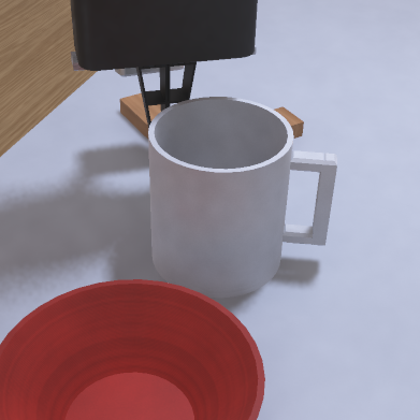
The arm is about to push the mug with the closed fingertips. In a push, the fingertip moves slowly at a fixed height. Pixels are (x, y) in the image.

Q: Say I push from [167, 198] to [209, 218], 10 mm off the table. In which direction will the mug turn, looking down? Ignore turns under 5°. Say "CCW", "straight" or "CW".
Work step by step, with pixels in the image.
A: In the image, it goes mostly right.
The center of mass is at [227, 206]. Projected to the push's height, it's at [225, 242].
The push's line passes above the center of mass.
Pushing right, above the center of mass, turns it clockwise.
Answer: CW
